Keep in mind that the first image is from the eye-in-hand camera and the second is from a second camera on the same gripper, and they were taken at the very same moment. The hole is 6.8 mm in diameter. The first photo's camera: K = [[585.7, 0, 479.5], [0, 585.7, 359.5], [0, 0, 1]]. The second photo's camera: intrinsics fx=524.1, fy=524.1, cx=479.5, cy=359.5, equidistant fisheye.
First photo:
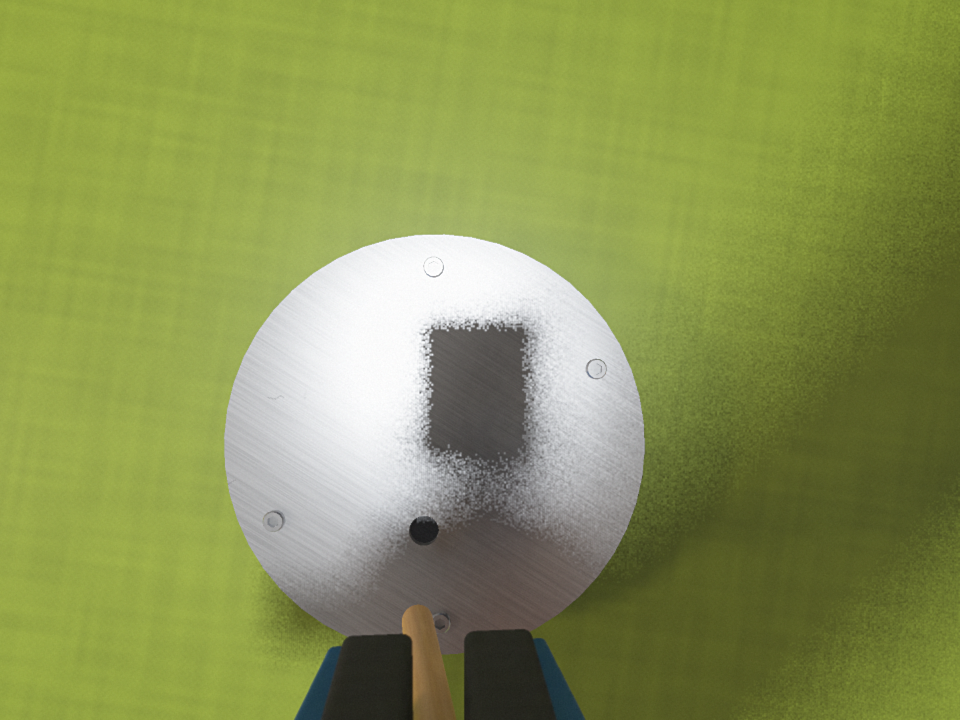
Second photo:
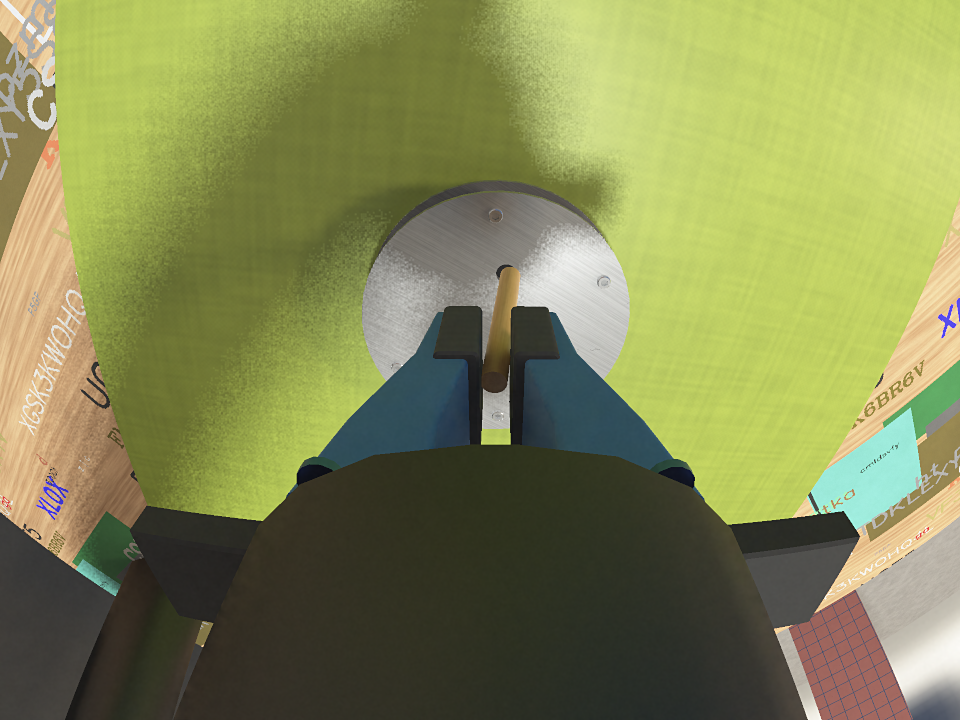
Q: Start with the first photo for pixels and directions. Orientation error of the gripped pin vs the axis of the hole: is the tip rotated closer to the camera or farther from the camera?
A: farther
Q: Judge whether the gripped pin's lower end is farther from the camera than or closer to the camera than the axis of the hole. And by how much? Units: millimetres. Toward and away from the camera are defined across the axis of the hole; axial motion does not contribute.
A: 9.7 mm farther
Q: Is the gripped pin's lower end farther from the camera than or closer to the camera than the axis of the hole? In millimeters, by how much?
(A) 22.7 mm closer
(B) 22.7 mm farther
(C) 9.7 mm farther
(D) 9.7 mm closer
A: C
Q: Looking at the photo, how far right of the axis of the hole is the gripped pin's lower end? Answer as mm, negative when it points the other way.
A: 2.2
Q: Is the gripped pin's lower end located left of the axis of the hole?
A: no
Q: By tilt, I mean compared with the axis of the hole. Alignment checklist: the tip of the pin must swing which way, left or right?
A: right
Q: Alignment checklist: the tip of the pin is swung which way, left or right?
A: left
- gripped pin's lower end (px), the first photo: (417, 620)
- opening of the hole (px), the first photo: (423, 530)
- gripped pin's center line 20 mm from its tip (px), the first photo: (424, 667)
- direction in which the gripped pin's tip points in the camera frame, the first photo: [-0.16, 0.07, 0.98]
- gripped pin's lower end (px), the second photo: (510, 275)
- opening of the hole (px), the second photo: (506, 273)
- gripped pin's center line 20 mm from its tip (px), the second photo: (504, 311)
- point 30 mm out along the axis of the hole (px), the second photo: (511, 315)
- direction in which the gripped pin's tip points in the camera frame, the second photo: [0.12, -0.59, 0.80]
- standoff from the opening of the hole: 24.3 mm
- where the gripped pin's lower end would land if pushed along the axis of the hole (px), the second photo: (505, 245)
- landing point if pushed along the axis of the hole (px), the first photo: (425, 574)
